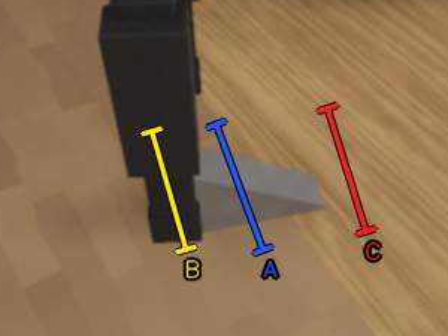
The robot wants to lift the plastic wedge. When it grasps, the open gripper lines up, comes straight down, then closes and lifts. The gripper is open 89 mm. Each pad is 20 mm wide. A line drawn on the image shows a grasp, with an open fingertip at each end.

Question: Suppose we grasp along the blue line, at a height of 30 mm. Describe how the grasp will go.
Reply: It's held firmly, and lifts cleanly.
